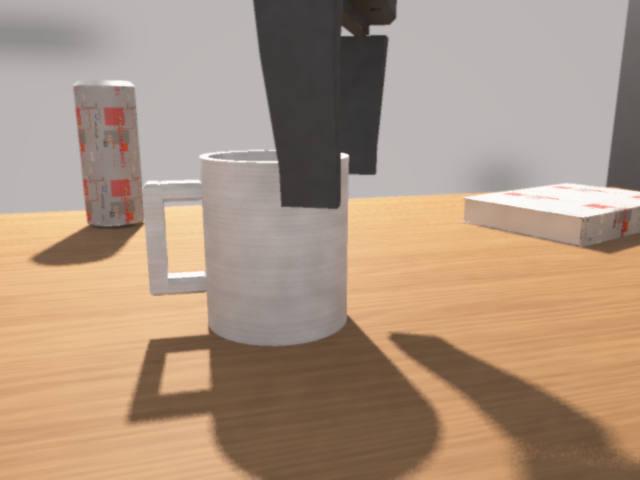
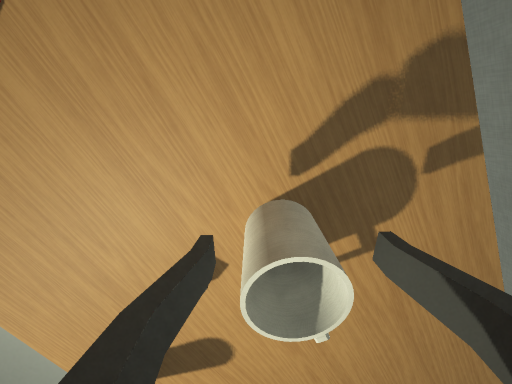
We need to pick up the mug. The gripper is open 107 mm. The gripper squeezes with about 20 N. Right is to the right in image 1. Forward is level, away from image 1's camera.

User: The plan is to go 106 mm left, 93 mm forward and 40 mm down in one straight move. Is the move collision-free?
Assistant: No.
